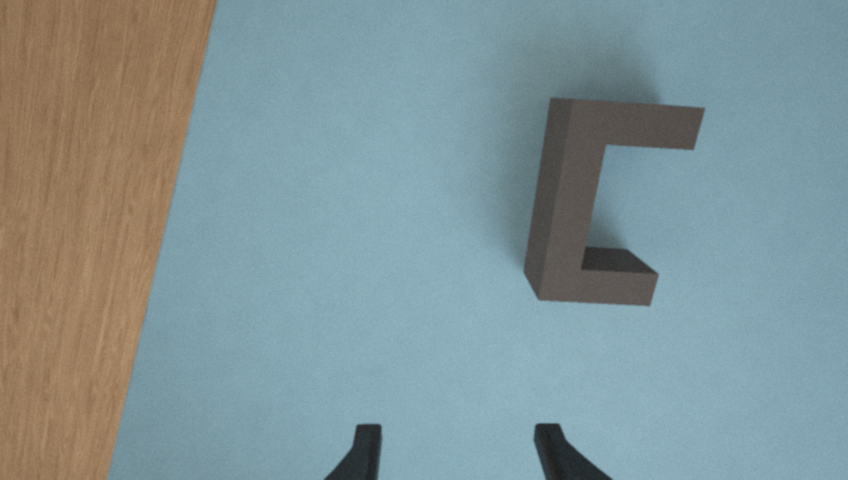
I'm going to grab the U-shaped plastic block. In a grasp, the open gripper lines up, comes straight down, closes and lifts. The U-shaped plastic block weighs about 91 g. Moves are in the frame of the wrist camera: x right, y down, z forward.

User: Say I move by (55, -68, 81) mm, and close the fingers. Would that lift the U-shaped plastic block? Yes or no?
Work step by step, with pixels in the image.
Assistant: Open fingertips: (511, 215) and (602, 215)
Their height above the table: 22 mm
Way in: clear.
The fingers overlap it by 11 mm from their tips.
Width at the pads: 17 mm
Once gripped, the pads press on it head-on.
Weight: about 91 g
Center of mass: (587, 201), 14 mm horizontally from the middle of where it's gripped
The pads can hold that.
Answer: Yes
